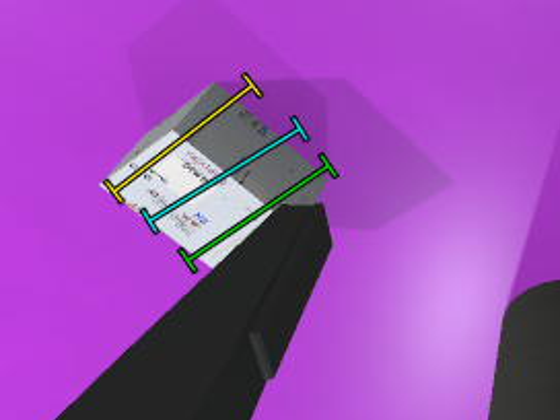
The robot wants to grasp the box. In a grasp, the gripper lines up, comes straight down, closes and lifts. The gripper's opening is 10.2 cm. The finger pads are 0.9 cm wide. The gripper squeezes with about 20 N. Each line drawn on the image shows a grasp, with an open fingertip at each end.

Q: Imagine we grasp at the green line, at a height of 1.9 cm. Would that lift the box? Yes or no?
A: Yes
